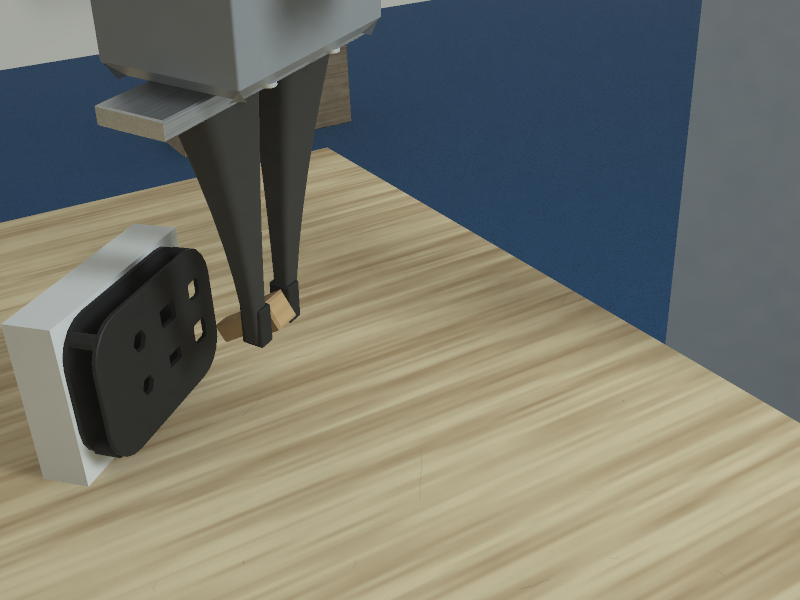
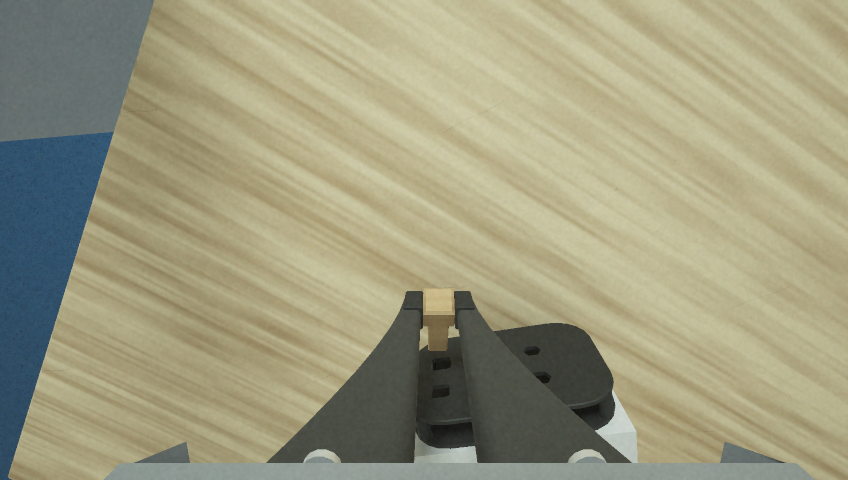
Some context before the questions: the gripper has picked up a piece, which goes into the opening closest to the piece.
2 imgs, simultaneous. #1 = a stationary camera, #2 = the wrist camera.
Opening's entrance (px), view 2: (441, 363)
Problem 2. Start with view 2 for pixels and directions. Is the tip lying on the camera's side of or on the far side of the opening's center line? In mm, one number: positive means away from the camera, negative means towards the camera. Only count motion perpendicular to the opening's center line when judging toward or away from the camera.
-2.8
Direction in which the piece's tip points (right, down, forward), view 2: [0.00, 0.66, 0.75]
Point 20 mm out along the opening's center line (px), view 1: (248, 336)
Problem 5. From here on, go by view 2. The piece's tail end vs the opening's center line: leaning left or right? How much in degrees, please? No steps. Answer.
7° right
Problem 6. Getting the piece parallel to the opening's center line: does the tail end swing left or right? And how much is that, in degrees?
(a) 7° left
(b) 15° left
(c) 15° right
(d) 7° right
a
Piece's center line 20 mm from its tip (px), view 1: (262, 316)
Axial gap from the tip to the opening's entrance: 12.1 mm
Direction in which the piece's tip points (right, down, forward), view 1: [-0.74, 0.25, 0.63]
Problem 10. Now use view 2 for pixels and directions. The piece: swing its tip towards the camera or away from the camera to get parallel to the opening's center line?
Towards
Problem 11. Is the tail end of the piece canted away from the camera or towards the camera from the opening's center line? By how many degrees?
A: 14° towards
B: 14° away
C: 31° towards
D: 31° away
C
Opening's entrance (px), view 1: (200, 330)
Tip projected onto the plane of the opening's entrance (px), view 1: (198, 325)
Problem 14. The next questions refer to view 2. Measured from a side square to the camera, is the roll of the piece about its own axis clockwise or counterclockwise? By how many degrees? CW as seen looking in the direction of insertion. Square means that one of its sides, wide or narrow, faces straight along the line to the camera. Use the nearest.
2° counterclockwise
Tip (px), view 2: (437, 342)
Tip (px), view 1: (227, 329)
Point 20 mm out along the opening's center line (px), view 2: (431, 322)
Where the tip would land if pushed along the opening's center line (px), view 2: (443, 367)
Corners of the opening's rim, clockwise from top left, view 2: (431, 359), (450, 356), (450, 368), (431, 370)
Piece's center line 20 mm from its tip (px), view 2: (438, 316)
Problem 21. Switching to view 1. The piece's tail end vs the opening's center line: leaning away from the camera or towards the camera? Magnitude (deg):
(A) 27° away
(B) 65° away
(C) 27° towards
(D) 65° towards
C
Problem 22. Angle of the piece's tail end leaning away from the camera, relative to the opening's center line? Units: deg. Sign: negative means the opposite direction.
-27
